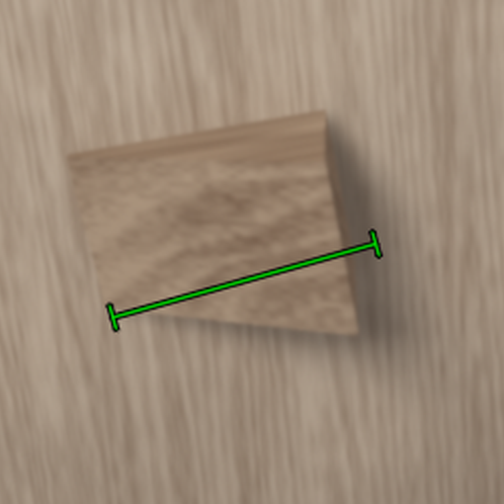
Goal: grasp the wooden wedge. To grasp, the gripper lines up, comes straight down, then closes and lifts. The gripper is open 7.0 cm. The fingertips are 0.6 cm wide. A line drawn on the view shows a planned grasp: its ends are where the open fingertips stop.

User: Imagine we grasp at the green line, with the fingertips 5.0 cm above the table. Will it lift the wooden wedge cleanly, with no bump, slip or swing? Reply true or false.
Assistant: false
